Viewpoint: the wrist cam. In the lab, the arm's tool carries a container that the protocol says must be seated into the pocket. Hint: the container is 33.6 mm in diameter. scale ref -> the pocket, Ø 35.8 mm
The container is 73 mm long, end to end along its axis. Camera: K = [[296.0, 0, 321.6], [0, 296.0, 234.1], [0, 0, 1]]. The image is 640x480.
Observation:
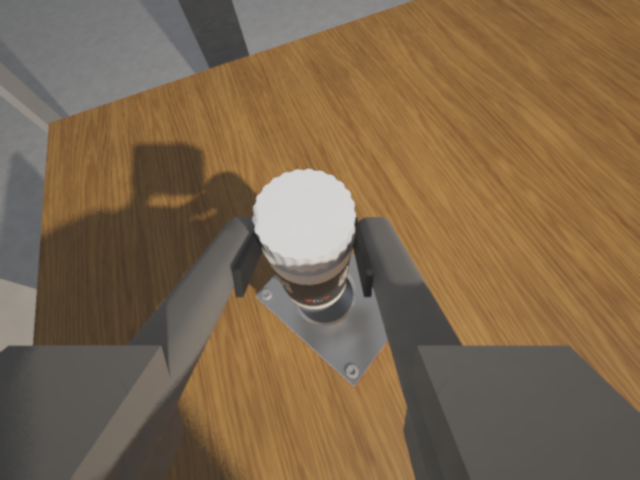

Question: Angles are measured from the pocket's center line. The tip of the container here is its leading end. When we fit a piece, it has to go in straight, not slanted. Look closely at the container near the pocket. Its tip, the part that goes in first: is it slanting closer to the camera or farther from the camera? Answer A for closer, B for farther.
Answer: B

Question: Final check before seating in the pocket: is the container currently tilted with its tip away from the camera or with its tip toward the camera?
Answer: It is tilted with its tip 3.2° away from the camera.

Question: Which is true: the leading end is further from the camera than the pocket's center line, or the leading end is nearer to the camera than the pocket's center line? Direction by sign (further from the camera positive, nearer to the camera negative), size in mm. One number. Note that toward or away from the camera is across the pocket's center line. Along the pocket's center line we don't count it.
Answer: +1

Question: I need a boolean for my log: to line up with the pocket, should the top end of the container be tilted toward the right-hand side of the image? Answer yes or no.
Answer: no

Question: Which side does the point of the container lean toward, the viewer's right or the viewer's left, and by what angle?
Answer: The viewer's left, 3.3°

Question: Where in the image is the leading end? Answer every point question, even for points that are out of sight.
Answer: (314, 278)

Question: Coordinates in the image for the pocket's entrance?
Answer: (324, 293)

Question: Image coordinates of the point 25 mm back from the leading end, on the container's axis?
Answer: (312, 262)

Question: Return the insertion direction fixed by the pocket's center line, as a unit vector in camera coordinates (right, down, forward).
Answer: [0.10, 0.44, 0.89]

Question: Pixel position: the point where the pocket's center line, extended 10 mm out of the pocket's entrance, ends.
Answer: (323, 288)

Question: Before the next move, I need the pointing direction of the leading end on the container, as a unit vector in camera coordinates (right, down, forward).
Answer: [0.02, 0.42, 0.91]

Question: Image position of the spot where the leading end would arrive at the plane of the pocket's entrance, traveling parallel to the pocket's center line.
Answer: (320, 293)
